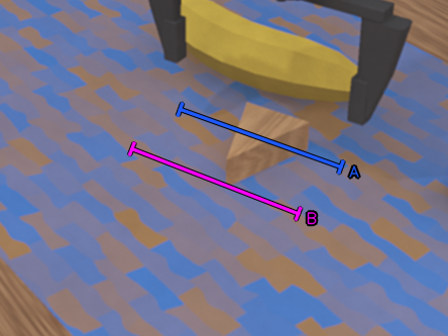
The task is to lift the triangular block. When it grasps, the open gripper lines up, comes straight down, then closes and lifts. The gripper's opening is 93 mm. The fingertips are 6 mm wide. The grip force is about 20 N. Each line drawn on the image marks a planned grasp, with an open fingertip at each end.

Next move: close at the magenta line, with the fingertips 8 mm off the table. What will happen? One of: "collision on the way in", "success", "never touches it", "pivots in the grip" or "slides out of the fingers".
never touches it
